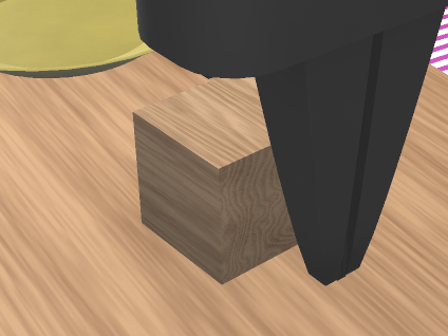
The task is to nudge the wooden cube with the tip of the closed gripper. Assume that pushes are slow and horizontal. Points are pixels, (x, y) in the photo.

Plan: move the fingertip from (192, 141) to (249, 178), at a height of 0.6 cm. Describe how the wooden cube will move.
It slides, and turns clockwise by about 5° (seen from above).
